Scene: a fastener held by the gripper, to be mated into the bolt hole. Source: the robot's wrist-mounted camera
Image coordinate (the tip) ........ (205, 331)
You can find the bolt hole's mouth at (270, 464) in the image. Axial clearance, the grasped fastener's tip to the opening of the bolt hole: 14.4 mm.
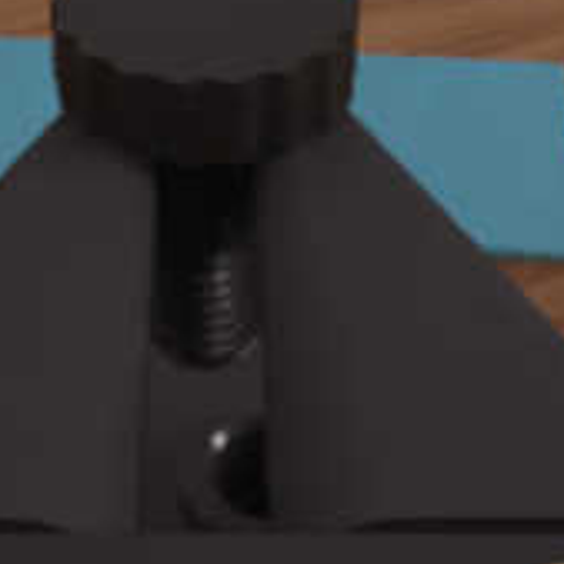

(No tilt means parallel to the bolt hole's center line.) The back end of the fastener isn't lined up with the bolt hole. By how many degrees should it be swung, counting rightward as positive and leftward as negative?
-2°
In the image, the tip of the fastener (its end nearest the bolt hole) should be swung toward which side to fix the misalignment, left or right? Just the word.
right
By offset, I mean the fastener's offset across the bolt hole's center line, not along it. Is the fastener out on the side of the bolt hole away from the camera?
Yes
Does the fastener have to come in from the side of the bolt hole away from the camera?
Yes
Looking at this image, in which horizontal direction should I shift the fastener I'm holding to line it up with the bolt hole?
To the right.
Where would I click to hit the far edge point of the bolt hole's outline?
(268, 418)
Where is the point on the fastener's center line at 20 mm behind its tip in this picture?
(204, 144)
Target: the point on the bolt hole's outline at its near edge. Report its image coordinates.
(273, 513)
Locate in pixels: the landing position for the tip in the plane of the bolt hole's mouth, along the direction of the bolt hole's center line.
(210, 449)
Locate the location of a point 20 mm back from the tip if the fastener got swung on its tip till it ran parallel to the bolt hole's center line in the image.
(196, 146)
